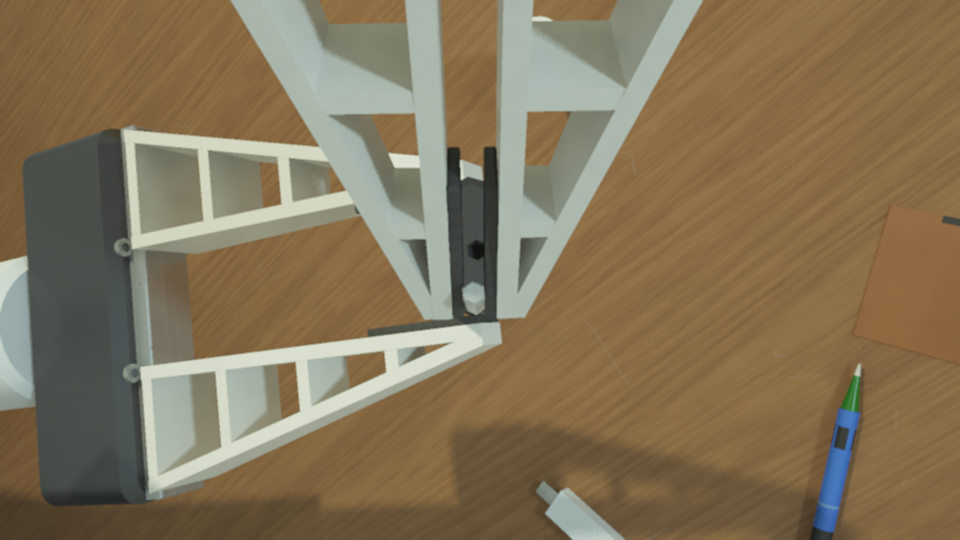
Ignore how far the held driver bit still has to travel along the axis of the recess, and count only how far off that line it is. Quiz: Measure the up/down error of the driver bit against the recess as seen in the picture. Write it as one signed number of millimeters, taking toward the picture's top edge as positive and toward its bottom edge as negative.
-11 mm
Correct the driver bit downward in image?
No
